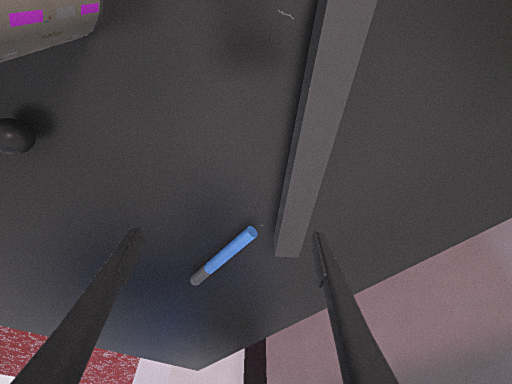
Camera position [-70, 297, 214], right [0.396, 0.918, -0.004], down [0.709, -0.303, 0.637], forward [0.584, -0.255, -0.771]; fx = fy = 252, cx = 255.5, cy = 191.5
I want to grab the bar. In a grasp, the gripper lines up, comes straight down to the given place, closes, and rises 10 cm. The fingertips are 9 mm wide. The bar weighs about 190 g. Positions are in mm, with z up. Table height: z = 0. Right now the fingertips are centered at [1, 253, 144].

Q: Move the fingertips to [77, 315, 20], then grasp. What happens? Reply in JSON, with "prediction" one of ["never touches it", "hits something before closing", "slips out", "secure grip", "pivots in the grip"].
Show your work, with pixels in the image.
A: Open fingertips: [299, 163] and [376, 165]
Their height above the table: 20 mm
Way in: a finger hits the bar at [300, 164].
Answer: {"prediction": "hits something before closing"}

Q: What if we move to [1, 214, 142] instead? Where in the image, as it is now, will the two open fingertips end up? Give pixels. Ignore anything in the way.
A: [78, 251] and [230, 254]

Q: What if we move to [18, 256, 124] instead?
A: [183, 223] and [319, 225]
